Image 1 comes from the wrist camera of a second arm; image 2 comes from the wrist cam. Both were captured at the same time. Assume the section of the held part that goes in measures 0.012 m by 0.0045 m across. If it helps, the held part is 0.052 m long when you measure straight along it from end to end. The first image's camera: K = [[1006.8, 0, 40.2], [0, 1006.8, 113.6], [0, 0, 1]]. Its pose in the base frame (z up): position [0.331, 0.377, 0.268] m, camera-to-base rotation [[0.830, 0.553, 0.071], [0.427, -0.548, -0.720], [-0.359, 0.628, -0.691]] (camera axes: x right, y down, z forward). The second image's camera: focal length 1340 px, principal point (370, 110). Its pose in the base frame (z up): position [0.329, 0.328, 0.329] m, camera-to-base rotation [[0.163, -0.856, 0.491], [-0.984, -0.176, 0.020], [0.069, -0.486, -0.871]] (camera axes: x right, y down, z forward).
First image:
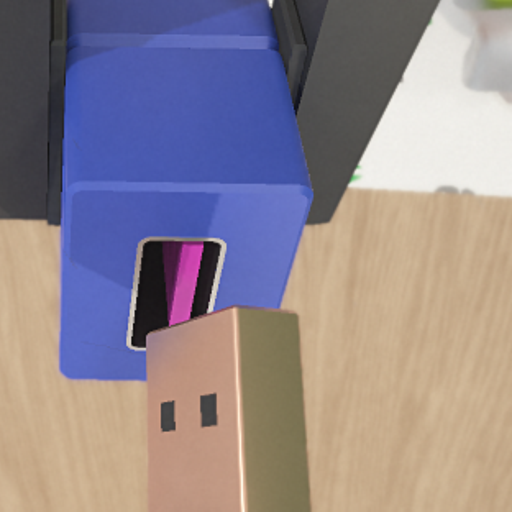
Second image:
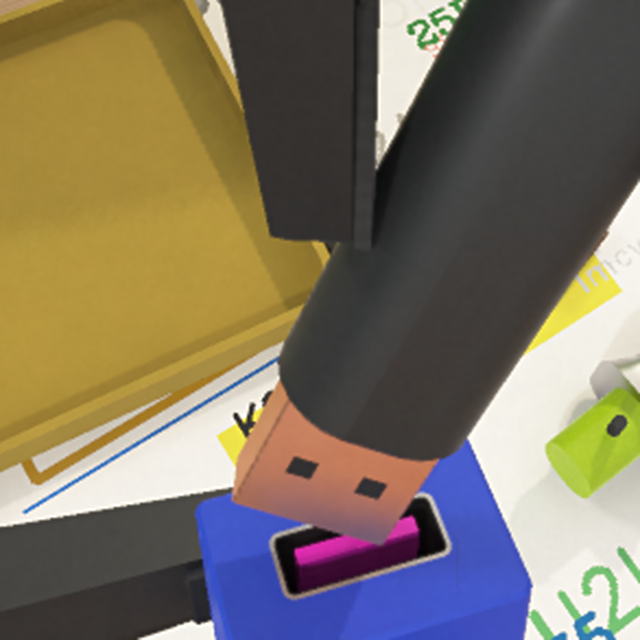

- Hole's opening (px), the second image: (360, 544)
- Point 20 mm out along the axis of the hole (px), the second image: (358, 381)
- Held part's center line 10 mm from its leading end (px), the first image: (223, 490)
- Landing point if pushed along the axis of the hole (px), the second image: (310, 532)
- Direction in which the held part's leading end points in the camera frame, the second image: [-0.39, 0.76, 0.51]
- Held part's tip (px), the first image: (217, 322)
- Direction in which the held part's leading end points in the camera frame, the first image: [0.03, -0.93, 0.36]
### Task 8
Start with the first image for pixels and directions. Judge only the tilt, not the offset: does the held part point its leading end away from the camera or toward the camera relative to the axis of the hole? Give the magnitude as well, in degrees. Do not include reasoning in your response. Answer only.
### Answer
Toward, 24°
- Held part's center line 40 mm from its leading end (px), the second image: (556, 88)
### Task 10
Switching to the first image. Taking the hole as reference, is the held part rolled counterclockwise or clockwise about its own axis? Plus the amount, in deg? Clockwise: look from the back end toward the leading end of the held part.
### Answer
Clockwise, 20°
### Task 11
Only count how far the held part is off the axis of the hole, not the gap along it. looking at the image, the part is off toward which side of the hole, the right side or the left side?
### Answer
the right side
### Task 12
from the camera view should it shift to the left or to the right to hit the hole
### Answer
to the left
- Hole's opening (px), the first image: (173, 297)
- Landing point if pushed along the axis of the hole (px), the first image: (210, 268)
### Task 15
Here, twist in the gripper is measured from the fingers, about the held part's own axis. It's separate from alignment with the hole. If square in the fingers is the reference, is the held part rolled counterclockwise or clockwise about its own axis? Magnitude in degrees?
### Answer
Counterclockwise, 2°
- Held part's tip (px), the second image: (308, 502)
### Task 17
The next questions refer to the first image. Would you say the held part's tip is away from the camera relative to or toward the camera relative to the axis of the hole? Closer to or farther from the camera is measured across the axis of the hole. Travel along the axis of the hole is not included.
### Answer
Toward
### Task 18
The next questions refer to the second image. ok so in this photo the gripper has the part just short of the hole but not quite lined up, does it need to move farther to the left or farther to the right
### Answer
farther to the right
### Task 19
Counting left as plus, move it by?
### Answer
-4 mm
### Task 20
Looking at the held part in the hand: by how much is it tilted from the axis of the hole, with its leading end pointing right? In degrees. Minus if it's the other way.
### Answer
-23
